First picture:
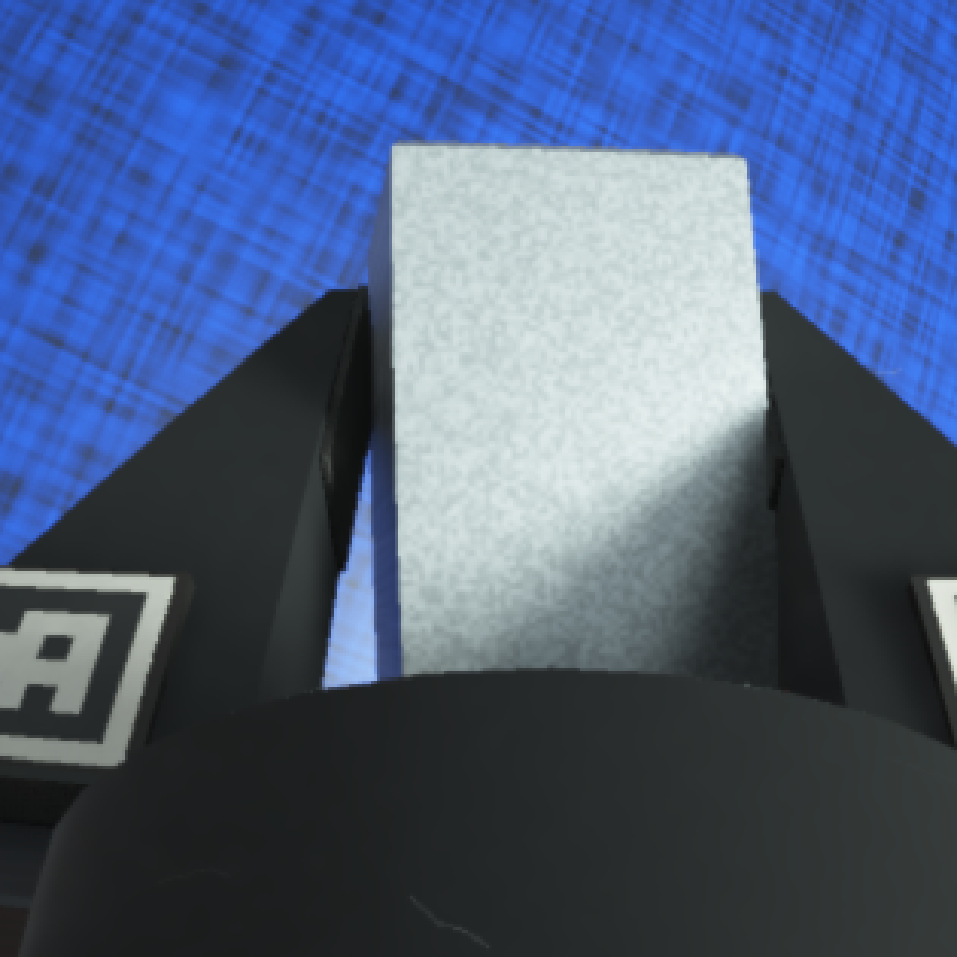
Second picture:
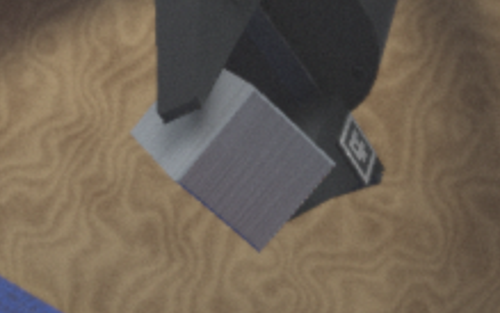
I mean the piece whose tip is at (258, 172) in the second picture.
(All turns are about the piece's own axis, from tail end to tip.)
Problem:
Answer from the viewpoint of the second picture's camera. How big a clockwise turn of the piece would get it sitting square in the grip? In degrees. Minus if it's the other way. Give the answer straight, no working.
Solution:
12
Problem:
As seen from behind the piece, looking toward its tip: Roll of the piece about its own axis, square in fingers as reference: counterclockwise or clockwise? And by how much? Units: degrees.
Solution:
clockwise, 12°
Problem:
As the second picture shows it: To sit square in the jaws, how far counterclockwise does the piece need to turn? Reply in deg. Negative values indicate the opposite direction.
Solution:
-12
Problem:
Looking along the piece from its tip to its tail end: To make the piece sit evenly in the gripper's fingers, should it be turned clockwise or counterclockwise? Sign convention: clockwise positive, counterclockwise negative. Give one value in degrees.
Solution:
12
